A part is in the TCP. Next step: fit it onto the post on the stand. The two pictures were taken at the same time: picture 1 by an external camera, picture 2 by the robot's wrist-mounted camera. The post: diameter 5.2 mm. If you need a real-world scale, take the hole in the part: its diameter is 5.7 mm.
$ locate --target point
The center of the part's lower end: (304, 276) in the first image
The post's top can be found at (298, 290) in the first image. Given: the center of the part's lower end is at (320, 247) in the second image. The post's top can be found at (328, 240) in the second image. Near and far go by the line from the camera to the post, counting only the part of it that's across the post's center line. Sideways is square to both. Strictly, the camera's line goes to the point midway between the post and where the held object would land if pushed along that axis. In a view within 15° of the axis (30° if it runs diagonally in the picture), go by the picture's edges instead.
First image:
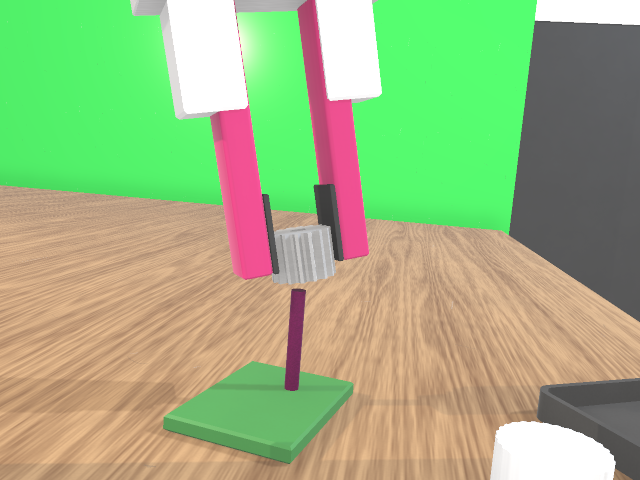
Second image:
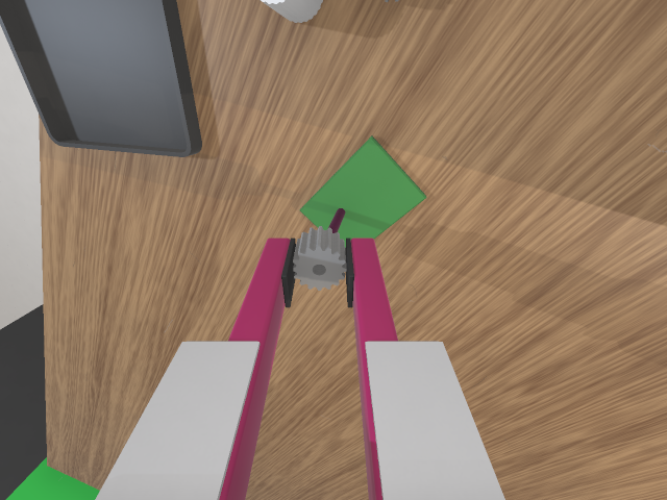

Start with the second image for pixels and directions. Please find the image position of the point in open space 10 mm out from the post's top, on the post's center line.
(323, 250)

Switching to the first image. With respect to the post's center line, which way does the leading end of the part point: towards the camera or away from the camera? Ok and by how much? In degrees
0°

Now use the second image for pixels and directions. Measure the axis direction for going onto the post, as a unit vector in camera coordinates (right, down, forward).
[0.19, -0.48, 0.86]

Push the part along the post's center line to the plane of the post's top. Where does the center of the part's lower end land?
(322, 243)

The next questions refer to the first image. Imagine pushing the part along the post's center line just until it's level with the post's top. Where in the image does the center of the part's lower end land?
(303, 288)

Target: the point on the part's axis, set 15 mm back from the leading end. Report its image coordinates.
(298, 235)

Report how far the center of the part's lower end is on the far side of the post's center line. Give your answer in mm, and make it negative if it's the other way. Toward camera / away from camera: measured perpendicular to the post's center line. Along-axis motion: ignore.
+3

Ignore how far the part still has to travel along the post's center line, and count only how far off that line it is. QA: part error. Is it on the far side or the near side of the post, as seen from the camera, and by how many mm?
Far side, 3 mm

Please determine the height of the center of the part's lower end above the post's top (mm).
4 mm

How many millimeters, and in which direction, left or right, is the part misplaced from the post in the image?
2 mm, right

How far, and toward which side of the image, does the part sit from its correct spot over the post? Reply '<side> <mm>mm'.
right 2mm

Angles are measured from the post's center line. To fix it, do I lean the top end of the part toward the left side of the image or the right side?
Right side

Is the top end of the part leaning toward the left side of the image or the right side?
Left side

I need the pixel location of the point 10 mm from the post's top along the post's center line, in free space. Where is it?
(300, 262)
